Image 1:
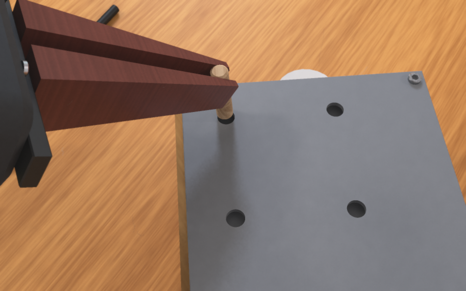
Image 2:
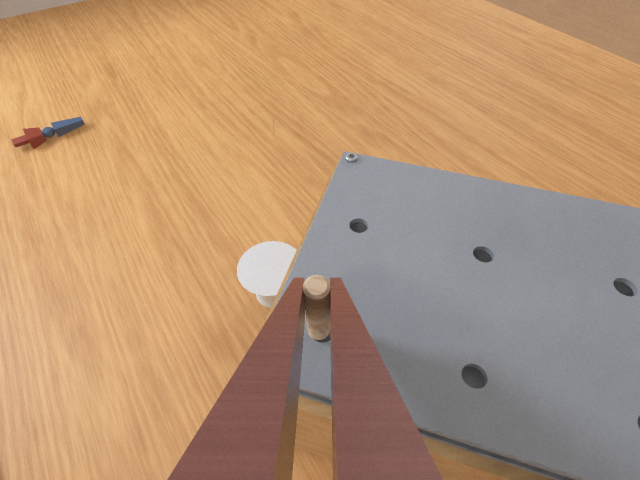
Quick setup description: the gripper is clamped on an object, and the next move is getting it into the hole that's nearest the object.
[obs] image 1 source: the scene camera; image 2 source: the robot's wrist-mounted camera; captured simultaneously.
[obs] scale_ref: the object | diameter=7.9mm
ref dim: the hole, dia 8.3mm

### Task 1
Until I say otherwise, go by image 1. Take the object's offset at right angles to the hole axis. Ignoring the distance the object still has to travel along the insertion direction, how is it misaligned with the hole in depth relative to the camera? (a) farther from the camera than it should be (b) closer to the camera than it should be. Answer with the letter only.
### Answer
a
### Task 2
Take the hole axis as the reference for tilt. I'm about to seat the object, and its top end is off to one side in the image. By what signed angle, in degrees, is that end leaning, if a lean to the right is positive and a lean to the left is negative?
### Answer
-4°
